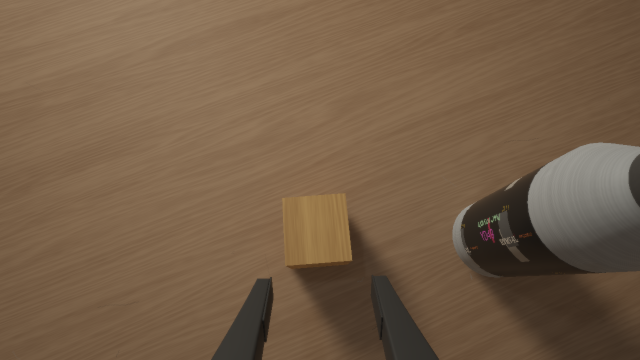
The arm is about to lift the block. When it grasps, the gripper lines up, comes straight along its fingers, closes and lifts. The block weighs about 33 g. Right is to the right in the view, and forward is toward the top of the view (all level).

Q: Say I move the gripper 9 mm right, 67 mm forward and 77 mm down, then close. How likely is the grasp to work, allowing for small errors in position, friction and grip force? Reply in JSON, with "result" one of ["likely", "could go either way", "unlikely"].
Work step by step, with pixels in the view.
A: Open fingertips: [303, 189] and [365, 188]
Their height above the table: -8 mm
Way in: a finger hits the block at [298, 247].
Answer: {"result": "unlikely"}

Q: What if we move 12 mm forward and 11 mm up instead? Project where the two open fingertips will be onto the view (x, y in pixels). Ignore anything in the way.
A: [270, 259] and [373, 257]

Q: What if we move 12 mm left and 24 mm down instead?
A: [255, 287] and [341, 285]

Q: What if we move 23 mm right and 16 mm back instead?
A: [322, 326] and [423, 323]

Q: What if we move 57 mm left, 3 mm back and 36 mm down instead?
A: [178, 292] and [259, 290]

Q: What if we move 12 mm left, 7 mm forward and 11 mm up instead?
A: [242, 271] and [346, 269]

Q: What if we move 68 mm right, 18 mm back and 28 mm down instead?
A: [409, 323] and [496, 321]
